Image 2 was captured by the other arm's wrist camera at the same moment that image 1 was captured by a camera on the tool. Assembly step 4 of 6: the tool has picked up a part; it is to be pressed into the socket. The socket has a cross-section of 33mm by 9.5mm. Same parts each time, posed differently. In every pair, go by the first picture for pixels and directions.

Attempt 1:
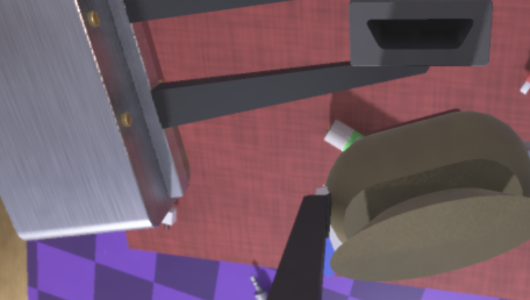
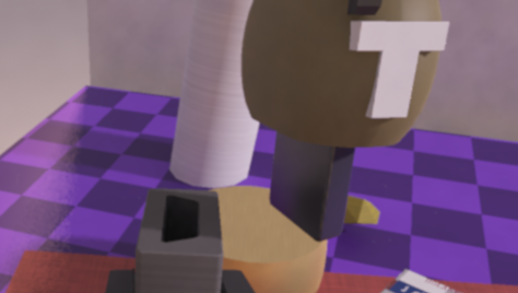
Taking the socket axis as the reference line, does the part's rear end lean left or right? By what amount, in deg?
Right, 4°

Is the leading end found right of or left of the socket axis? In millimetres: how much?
Left, 3 mm

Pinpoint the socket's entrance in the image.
[419, 34]

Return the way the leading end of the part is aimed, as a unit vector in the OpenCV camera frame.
[-0.02, -0.45, 0.89]

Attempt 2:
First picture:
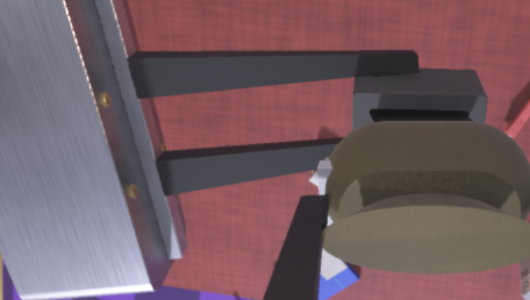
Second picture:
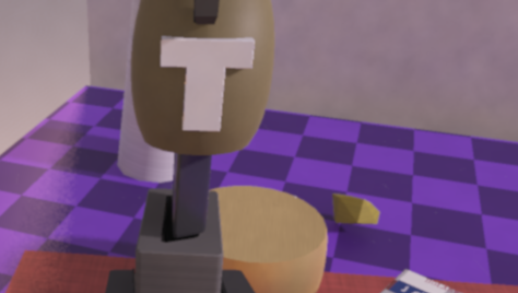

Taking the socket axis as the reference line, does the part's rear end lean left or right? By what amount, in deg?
Left, 2°

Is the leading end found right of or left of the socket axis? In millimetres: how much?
Right, 1 mm

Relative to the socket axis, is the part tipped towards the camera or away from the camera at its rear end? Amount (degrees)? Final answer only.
0°

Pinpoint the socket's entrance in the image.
[418, 123]

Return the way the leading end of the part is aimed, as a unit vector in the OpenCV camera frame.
[0.04, -0.47, 0.88]

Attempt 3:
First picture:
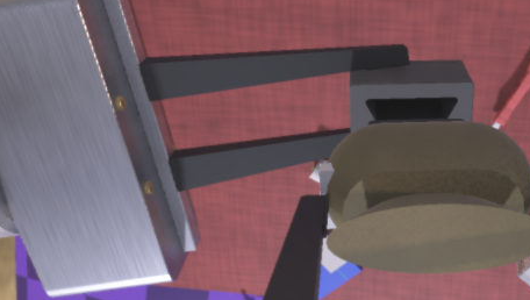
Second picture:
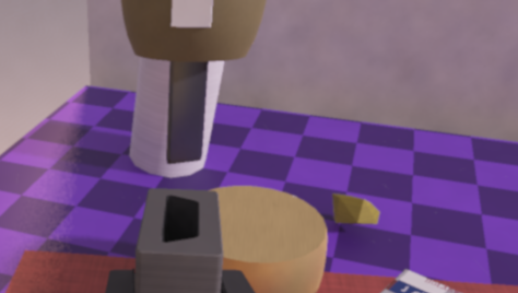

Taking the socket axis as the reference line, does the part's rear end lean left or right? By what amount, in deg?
0°

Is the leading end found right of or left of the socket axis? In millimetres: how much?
0 mm

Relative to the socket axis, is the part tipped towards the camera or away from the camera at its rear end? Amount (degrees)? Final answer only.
0°

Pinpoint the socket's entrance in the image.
[411, 110]

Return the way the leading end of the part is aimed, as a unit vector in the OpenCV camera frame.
[-0.02, -0.45, 0.89]

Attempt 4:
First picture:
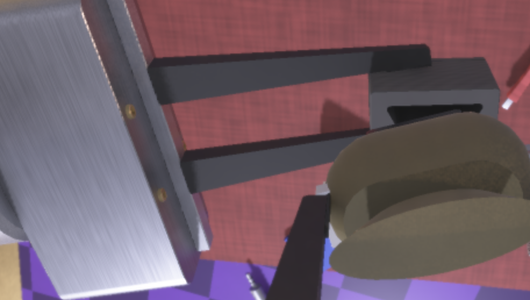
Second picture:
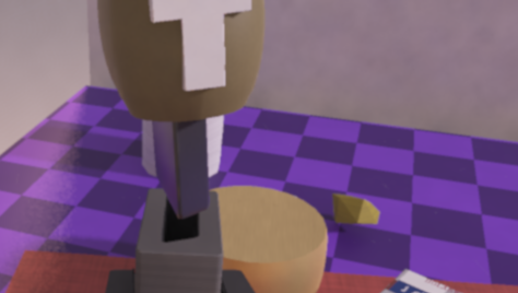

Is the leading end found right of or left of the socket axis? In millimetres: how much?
Left, 7 mm

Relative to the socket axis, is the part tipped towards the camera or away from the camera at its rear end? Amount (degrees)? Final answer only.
Towards, 6°

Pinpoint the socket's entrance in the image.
[434, 117]

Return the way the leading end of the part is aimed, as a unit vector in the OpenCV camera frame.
[-0.02, -0.45, 0.89]

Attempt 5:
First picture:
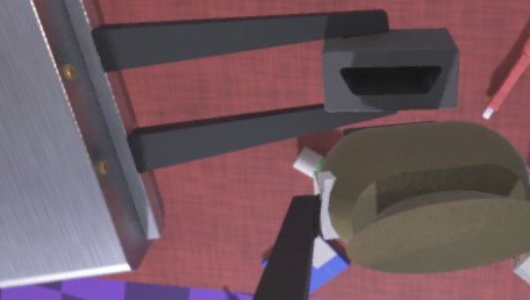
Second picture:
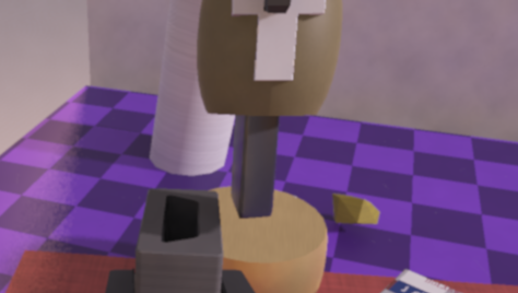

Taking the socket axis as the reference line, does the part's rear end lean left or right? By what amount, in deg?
Right, 11°

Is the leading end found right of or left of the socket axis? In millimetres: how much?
Left, 3 mm

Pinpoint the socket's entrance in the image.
[390, 80]

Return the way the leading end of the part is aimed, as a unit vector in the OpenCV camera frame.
[-0.21, -0.42, 0.88]

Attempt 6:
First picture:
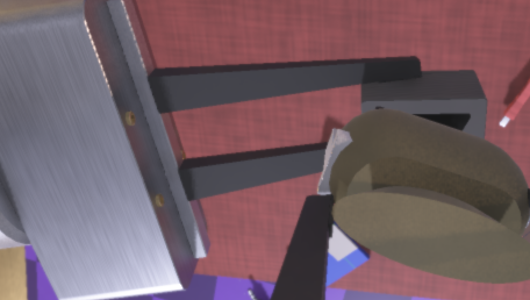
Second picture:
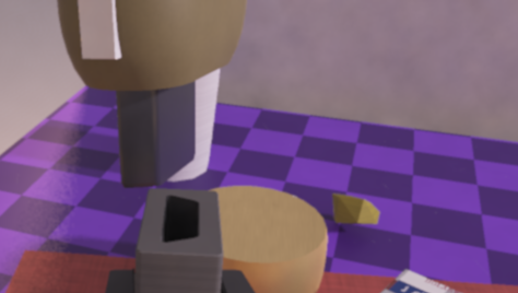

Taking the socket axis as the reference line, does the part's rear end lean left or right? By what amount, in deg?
Right, 1°

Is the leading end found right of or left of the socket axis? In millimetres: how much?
Left, 3 mm

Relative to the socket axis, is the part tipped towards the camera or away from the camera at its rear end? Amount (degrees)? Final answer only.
Towards, 3°

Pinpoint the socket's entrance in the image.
[423, 126]

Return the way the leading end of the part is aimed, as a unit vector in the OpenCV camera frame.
[-0.02, -0.45, 0.89]
